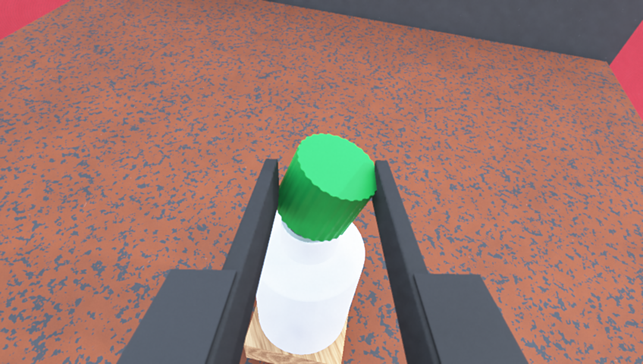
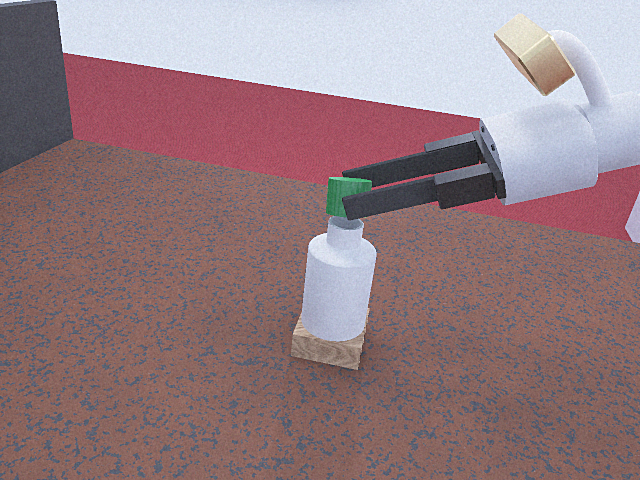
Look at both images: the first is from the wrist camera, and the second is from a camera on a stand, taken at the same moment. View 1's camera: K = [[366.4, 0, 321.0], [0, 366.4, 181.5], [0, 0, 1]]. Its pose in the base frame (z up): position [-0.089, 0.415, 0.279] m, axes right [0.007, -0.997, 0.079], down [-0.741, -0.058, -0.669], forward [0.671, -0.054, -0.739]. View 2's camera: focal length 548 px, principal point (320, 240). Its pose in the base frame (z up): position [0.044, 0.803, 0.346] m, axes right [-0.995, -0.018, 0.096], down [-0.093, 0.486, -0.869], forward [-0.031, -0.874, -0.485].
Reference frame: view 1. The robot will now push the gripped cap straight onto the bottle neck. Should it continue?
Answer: Not yet. Swing the gripped cap's rear end 18° left and 2° closer to the camera, pivoting on its leading end. Then guide it straight on.
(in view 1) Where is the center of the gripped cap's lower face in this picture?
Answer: (313, 207)
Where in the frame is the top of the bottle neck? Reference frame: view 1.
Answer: (311, 217)
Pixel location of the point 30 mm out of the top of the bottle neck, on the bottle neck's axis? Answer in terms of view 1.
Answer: (316, 171)
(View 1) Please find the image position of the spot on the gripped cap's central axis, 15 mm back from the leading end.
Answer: (326, 186)
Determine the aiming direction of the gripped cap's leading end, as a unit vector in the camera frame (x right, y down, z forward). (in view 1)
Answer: [-0.38, 0.64, 0.67]
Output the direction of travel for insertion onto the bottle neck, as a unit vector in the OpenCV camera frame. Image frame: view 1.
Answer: [-0.08, 0.67, 0.74]
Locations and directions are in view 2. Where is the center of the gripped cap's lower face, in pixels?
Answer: (347, 214)
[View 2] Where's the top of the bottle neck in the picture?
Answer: (346, 222)
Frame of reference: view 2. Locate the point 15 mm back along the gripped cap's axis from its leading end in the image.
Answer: (348, 195)
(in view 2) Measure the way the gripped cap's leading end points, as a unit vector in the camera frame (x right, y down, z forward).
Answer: [-0.07, 0.98, 0.20]
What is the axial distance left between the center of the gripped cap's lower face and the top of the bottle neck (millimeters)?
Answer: 7.0
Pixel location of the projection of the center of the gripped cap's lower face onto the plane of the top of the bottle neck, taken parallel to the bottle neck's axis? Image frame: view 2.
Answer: (346, 221)
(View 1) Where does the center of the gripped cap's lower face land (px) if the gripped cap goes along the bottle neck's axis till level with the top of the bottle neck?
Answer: (312, 217)
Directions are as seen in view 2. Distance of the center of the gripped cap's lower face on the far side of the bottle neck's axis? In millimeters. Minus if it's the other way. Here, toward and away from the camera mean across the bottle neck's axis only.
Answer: 0.3
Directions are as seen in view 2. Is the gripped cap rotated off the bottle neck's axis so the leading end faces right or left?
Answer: right
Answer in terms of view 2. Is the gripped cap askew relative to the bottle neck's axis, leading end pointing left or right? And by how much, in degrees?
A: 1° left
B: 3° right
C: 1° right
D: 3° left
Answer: B
